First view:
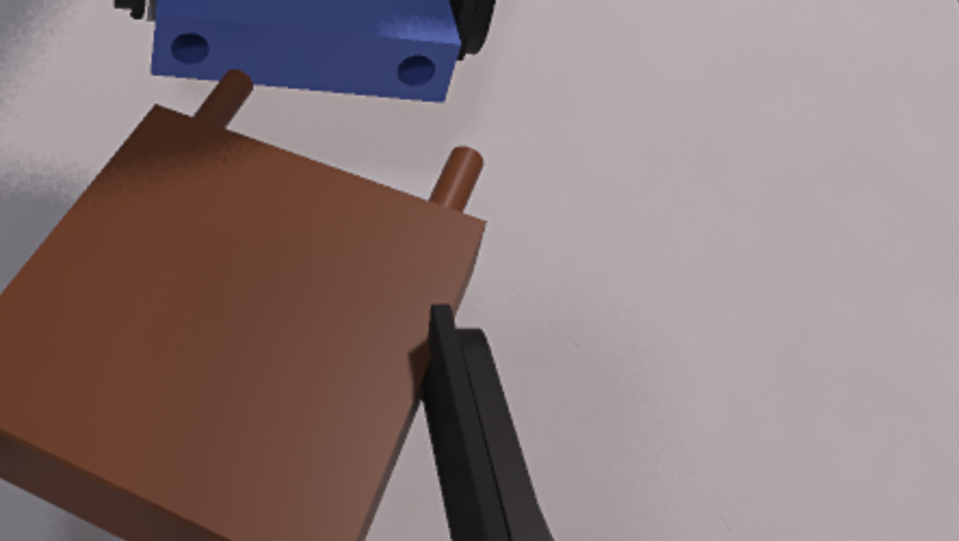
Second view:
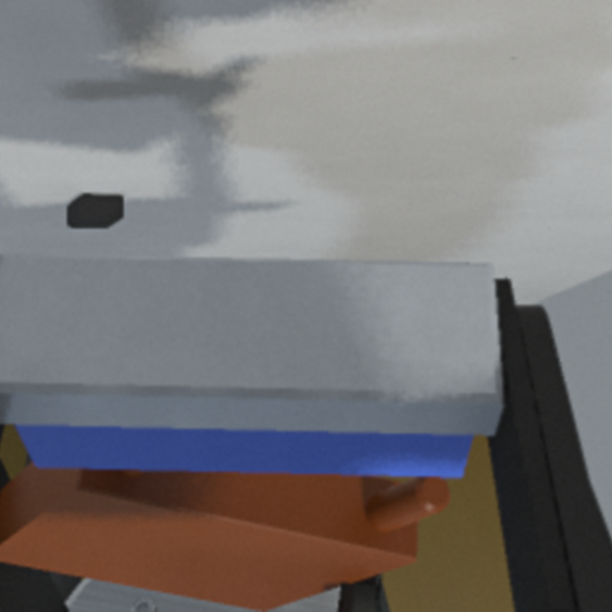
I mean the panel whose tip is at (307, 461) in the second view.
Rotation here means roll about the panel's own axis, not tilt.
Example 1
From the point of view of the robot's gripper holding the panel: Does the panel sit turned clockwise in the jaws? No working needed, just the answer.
yes

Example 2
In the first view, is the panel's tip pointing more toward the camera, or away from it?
away
